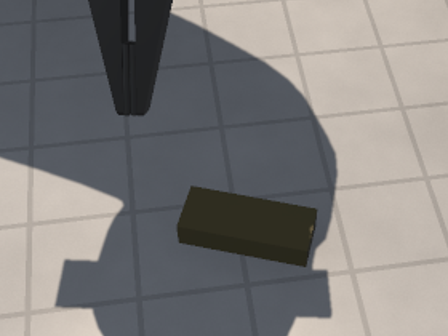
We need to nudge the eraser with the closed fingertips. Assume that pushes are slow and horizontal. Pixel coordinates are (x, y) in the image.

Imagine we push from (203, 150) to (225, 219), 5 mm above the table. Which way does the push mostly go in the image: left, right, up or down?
down

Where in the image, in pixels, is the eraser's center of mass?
(247, 225)

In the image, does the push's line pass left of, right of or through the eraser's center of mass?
Left of it

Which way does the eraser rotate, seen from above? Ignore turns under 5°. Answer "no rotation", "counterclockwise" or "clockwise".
counterclockwise
